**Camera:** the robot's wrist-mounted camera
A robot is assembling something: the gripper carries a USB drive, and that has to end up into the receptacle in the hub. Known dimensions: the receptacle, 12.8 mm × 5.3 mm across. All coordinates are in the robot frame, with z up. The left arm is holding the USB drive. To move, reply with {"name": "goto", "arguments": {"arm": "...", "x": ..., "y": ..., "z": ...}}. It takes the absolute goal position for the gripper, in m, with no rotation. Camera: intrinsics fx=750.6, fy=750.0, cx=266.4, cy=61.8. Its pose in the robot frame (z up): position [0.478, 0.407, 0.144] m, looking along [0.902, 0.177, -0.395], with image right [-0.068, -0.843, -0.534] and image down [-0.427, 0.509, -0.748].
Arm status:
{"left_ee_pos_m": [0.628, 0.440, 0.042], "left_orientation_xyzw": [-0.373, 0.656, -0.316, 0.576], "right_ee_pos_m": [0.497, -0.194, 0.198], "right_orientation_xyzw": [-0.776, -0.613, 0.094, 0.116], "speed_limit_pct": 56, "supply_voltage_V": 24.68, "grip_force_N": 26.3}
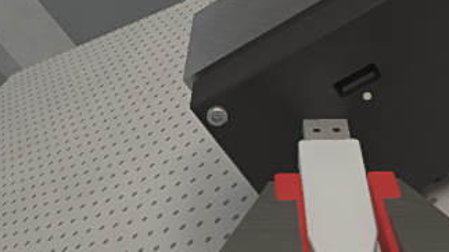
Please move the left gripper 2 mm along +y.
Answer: {"name": "goto", "arguments": {"arm": "left", "x": 0.628, "y": 0.442, "z": 0.042}}
